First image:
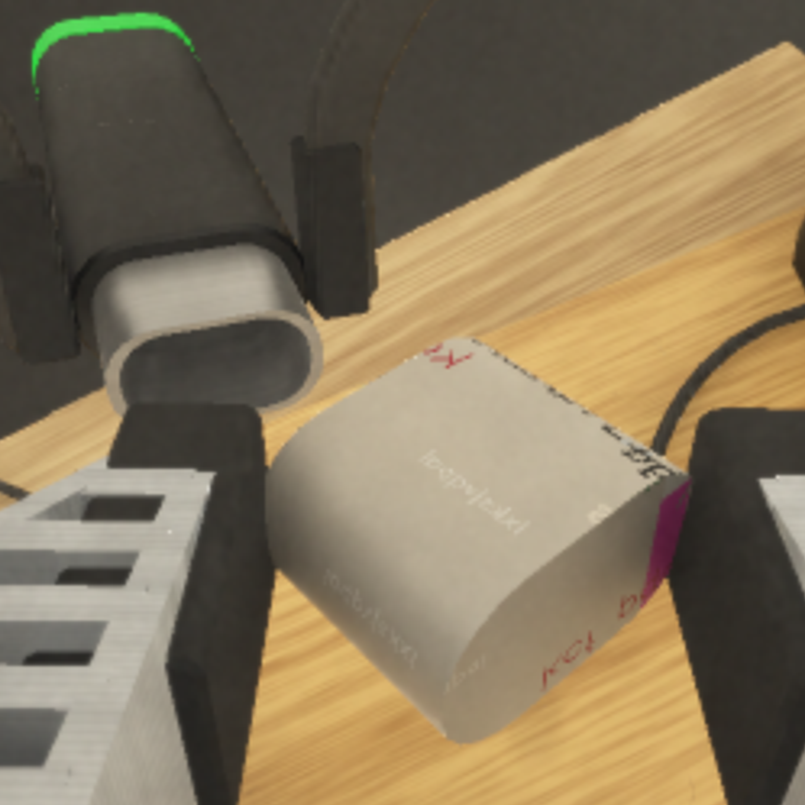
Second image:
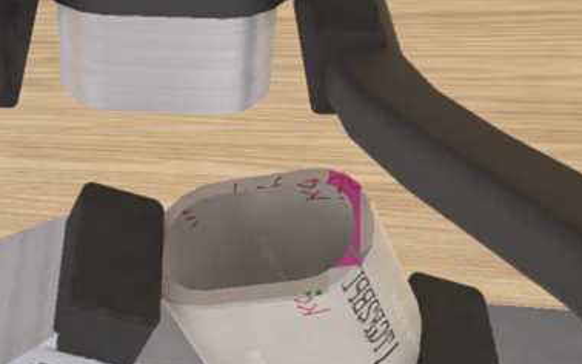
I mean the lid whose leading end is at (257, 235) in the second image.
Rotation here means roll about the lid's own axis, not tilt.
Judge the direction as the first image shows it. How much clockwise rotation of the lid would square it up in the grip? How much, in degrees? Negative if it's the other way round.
4
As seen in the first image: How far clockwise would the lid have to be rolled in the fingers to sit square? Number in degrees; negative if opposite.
4
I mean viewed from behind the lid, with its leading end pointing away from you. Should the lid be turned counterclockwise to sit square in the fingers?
No
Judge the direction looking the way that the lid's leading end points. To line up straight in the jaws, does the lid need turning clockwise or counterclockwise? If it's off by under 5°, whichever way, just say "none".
none
